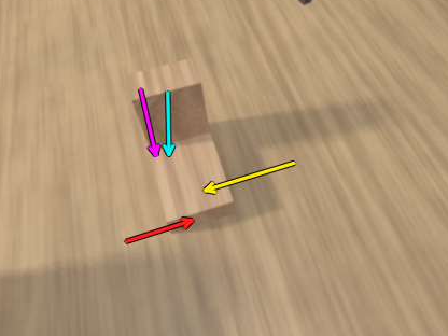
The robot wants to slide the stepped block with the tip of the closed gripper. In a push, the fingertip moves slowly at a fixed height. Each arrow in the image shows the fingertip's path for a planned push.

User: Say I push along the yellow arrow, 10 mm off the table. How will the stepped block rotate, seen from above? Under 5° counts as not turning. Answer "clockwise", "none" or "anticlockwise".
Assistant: clockwise
